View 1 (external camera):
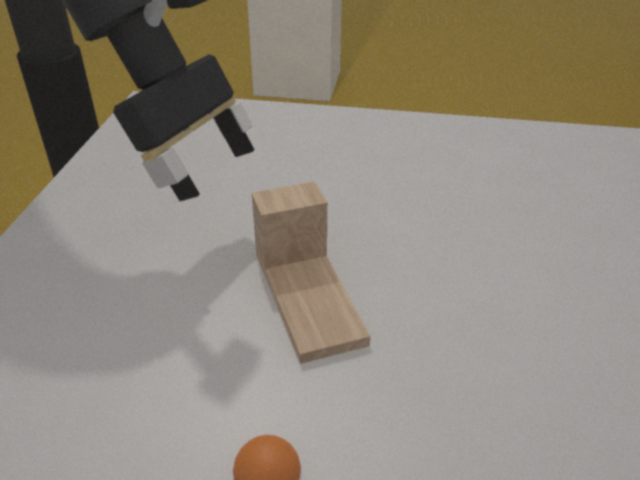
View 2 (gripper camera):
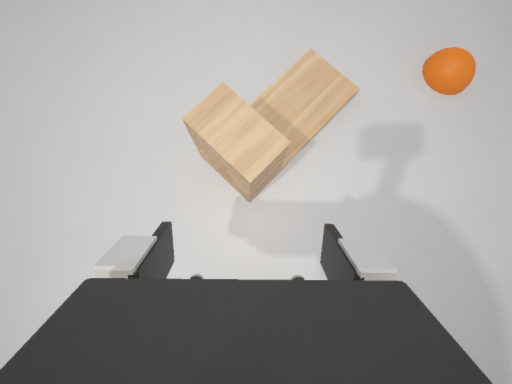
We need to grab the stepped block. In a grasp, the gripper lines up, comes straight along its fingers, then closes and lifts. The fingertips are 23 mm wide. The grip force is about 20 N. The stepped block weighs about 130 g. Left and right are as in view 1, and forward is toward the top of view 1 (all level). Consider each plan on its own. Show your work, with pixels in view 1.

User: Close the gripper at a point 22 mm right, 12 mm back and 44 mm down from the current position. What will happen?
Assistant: Open fingertips: [221, 247] and [269, 202]
Their height above the table: 33 mm
Way in: clear.
The fingers overlap it by 2 mm from their tips.
They meet a corner or a slope.
That's too steep for friction to hold.
Answer: It slips out as the fingers close.

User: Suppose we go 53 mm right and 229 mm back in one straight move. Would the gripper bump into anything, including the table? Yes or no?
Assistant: Path of the gripper's tip: [219, 175] to [260, 383]
Height above the table: 77 mm to 77 mm
Nothing is in the way.
Answer: No

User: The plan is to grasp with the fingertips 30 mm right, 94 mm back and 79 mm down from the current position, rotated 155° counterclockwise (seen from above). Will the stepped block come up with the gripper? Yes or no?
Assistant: Open fingertips: [208, 335] and [287, 296]
Their height above the table: -1 mm
Way in: a finger hits the stepped block at [303, 296].
Answer: No

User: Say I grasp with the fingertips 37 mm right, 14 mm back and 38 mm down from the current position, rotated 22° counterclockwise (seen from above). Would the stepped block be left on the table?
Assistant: Open fingertips: [253, 246] and [270, 195]
Their height above the table: 40 mm
Way in: clear.
The fingers overlap it by 30 mm from their tips.
Width at the pads: 37 mm
Once gripped, the pads press on it about 10° from head-on.
Weight: about 130 g
Center of mass: [297, 253]
The pads can hold that.
Answer: No

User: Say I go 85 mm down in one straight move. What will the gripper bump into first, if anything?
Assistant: Path of the gripper's tip: [219, 175] to [227, 250]
Height above the table: 77 mm to -8 mm
After 73 mm, a finger hits the table at [193, 265].
Answer: The table

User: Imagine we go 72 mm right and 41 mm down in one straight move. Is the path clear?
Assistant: Path of the gripper's tip: [219, 175] to [301, 213]
Height above the table: 77 mm to 36 mm
After 55 mm, a finger hits the stepped block at [259, 220].
Answer: No
